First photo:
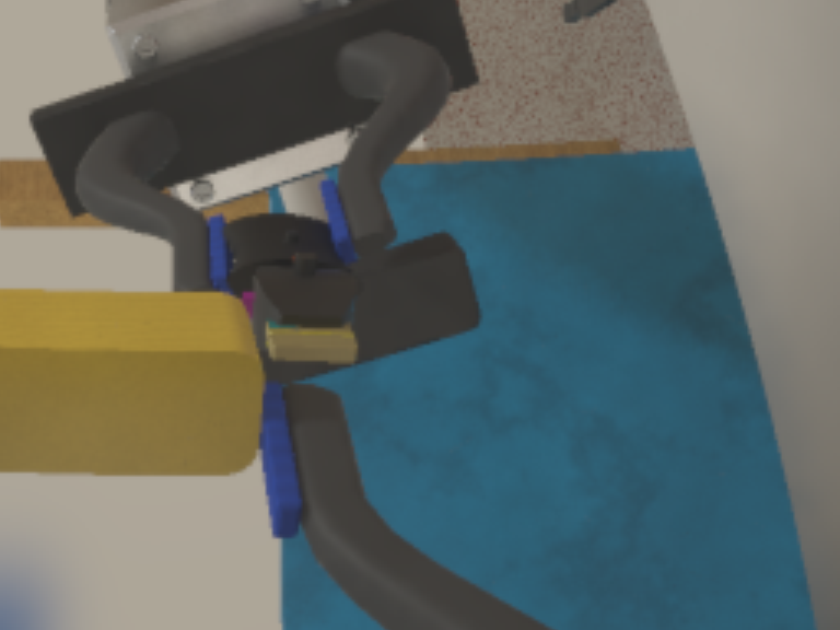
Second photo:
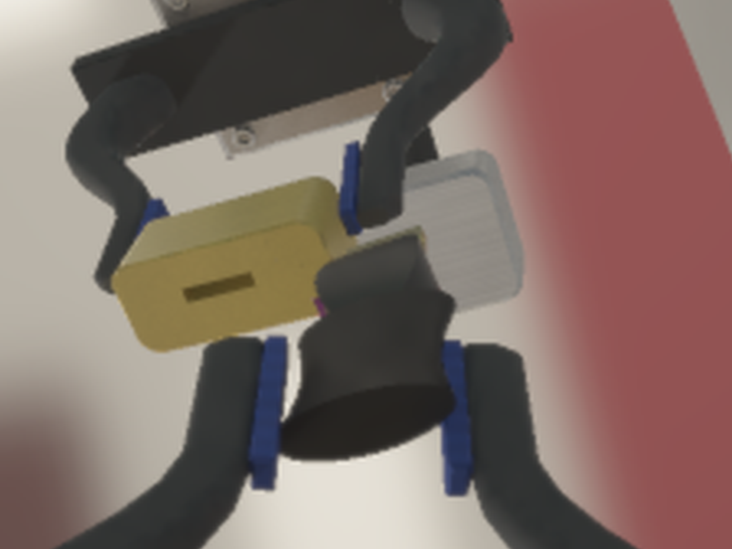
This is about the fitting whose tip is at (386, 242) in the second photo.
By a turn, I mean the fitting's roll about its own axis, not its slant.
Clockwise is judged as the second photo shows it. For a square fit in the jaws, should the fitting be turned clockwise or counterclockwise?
clockwise
